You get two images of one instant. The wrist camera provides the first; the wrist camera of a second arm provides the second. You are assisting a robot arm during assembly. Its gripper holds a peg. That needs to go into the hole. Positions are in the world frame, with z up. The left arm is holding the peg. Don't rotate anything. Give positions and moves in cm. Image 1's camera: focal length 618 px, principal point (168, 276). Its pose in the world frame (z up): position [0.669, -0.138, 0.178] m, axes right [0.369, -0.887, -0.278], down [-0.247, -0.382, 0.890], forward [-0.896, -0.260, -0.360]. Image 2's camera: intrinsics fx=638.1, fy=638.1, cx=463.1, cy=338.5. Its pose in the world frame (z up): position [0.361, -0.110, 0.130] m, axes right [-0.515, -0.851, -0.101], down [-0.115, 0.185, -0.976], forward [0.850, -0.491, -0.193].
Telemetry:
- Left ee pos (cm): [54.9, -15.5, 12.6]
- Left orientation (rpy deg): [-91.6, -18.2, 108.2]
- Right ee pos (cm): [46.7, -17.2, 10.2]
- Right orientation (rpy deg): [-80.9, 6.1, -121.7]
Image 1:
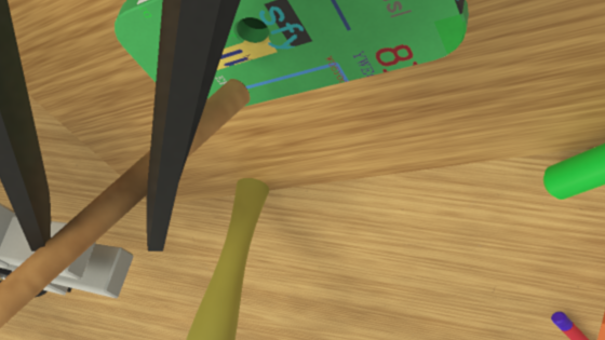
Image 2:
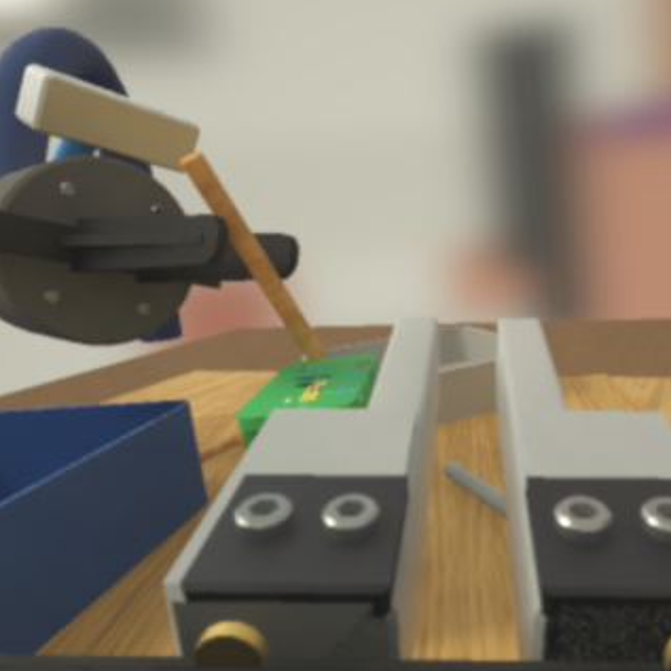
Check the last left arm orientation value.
[-91.6, -18.2, 108.2]
